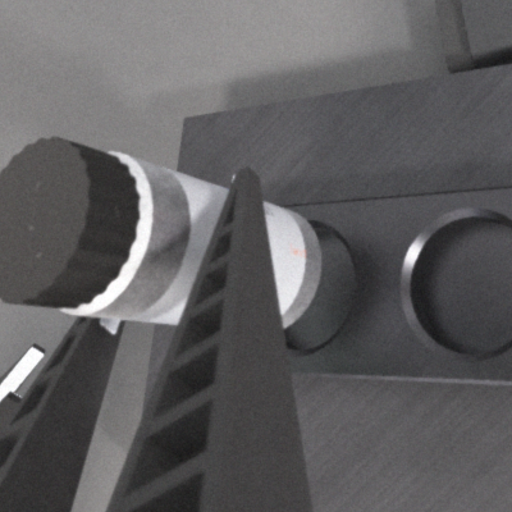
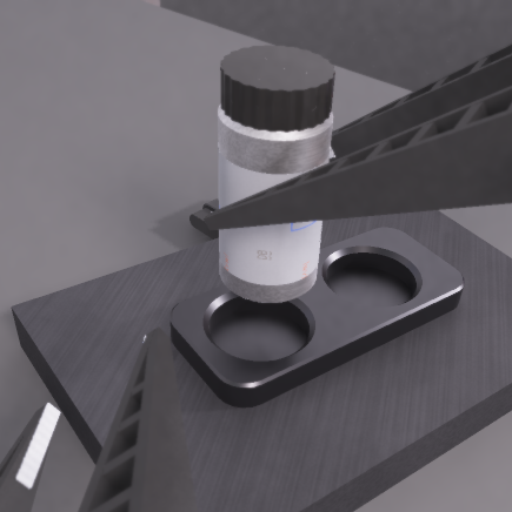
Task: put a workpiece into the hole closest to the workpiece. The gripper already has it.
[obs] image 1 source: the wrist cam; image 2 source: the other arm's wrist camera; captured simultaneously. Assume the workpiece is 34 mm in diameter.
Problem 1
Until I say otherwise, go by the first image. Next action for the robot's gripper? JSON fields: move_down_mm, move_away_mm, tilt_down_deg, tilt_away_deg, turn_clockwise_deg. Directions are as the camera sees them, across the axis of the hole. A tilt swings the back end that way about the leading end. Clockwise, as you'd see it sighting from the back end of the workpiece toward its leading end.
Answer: {"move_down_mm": 2.9, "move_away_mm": 3.7, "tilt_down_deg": -1, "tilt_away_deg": -1, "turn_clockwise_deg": 0}
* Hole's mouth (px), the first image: [299, 286]
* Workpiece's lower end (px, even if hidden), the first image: [274, 270]
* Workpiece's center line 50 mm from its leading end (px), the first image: [133, 239]
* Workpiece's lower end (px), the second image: [268, 275]
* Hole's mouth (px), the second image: [259, 321]
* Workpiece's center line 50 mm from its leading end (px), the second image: [274, 146]
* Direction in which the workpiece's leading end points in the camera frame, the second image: [-0.07, 0.76, 0.65]
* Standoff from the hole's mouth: 18 mm
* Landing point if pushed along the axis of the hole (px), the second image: [265, 314]
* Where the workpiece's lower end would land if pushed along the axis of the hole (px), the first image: [311, 279]
